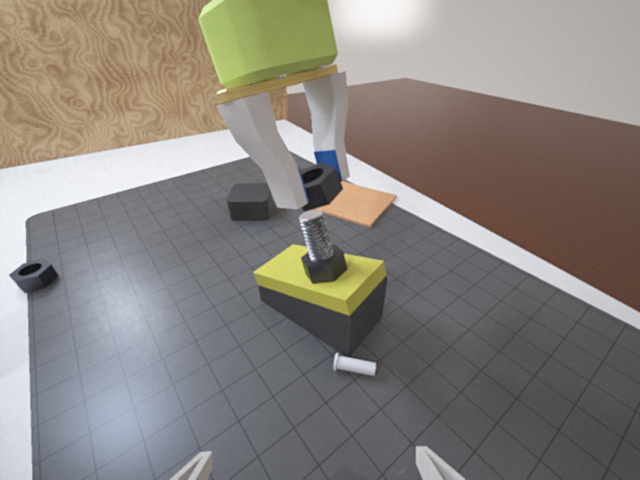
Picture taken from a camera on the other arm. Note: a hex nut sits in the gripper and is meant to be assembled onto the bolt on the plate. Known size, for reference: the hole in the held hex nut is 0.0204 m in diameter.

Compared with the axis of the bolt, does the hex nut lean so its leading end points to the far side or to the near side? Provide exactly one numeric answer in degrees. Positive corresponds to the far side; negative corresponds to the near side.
9

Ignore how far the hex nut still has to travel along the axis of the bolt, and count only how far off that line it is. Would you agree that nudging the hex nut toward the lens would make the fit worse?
Yes

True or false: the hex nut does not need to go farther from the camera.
False

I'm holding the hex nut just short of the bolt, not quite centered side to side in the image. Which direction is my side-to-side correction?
Leftward.

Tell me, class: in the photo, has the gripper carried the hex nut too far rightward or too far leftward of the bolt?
It has carried it too far rightward.

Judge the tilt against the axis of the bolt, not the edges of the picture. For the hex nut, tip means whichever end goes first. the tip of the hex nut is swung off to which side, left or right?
right

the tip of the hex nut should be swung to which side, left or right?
left

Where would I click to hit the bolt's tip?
[310, 214]

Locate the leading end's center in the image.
[319, 196]

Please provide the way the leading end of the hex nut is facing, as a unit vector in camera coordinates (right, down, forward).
[0.37, 0.75, 0.55]

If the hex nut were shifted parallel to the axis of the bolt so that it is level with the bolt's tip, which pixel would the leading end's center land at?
[324, 216]

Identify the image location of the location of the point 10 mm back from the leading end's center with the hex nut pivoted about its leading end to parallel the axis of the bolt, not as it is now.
[316, 183]
